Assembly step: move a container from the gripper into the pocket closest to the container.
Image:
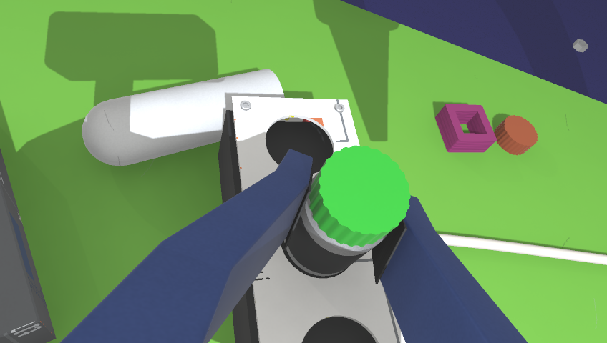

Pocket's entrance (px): [319, 239]
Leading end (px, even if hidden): [320, 239]
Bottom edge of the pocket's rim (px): [319, 278]
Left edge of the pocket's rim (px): [280, 235]
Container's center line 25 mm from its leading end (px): [339, 218]
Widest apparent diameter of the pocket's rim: 80 px
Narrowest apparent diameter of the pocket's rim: 70 px
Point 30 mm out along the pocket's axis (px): [344, 205]
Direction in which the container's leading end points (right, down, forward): [-0.23, 0.42, 0.88]
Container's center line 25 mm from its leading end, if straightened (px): [341, 210]
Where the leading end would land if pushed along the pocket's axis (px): [318, 241]
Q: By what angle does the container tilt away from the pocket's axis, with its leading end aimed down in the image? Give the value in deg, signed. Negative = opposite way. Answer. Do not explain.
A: -6
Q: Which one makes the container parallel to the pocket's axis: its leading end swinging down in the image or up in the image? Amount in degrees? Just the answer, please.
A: 6° down
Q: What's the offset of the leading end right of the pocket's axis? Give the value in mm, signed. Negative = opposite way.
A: 0
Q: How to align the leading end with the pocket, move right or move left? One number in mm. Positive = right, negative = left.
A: 0
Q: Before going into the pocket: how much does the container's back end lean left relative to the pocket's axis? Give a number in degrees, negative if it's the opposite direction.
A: 2
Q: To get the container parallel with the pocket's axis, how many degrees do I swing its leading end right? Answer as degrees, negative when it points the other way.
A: -2
